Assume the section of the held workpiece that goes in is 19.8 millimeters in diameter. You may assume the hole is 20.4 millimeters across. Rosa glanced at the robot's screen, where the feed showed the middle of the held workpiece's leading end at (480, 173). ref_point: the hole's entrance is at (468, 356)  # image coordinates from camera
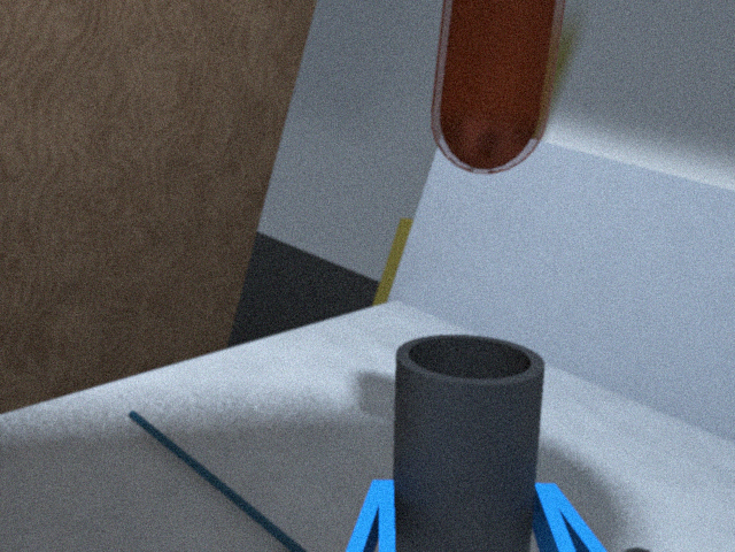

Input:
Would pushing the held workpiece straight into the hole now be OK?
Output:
No. Tilt the held workpiece's rear end 4.5 deg left and 2.2 deg closer to the camera, pivoting on its tip. Move the held workpiece 0.95 cm closer to the camera. Then slide it straight in.
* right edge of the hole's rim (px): (531, 361)
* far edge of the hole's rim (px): (469, 338)
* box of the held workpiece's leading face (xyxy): [469, 172, 492, 174]
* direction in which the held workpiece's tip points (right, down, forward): [-0.10, 0.98, 0.16]
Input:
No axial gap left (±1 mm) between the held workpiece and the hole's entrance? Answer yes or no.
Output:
no
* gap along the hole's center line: 3.05 cm
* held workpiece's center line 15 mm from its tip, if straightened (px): (485, 83)
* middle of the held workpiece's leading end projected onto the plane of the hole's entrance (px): (472, 339)
